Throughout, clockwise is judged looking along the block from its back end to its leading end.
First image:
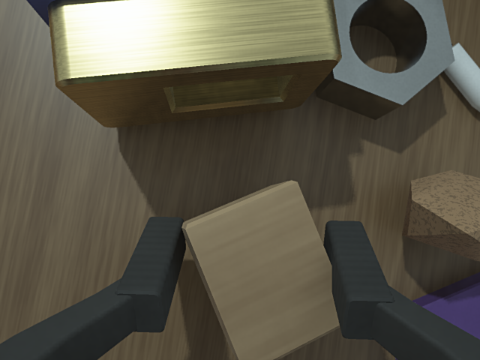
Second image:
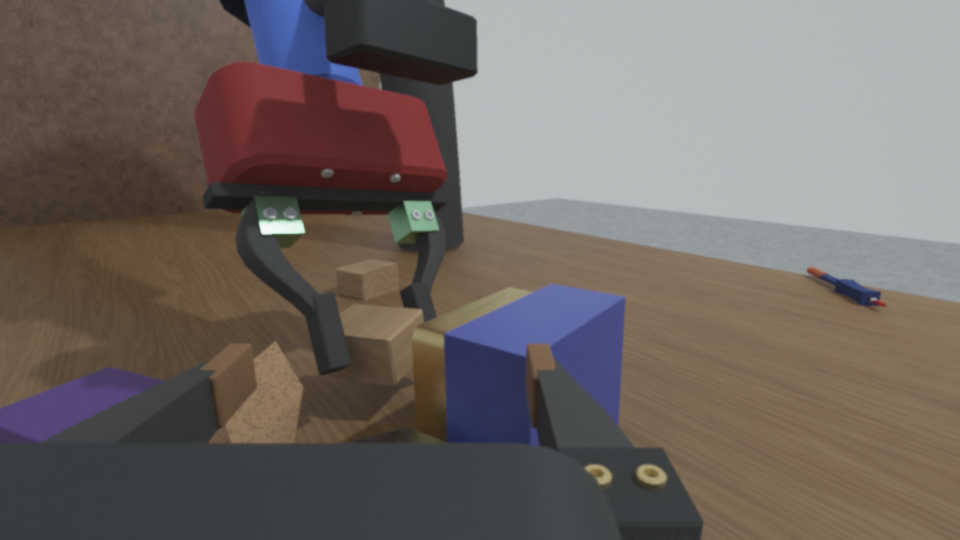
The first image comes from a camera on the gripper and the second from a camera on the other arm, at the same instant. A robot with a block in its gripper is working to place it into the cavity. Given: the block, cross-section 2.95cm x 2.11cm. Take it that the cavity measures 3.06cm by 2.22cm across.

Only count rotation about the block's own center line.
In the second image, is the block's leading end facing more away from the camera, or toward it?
toward
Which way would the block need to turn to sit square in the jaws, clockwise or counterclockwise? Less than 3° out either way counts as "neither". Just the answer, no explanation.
counterclockwise
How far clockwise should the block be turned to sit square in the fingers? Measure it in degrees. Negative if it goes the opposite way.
-15
